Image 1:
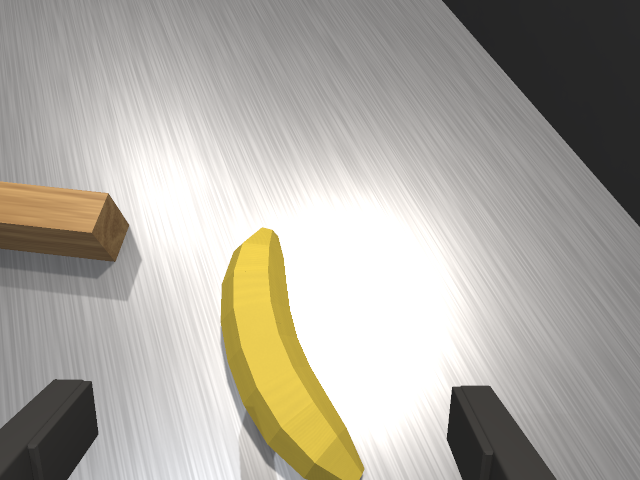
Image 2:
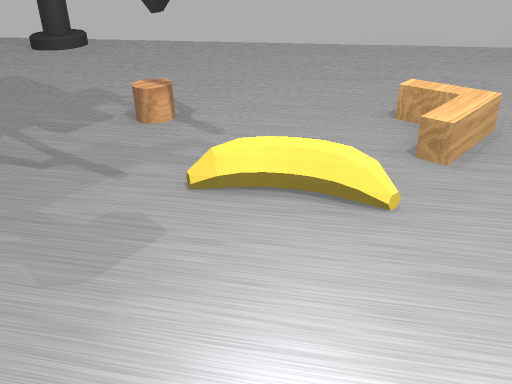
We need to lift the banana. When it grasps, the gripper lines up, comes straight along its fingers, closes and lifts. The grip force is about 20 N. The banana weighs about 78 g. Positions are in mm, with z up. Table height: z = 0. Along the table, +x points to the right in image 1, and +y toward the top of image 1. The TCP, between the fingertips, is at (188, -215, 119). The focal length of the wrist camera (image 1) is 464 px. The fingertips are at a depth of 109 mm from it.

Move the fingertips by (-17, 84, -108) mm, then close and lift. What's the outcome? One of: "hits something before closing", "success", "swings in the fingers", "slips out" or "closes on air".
success

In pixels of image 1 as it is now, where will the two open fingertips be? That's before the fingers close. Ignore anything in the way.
(185, 277) and (342, 279)
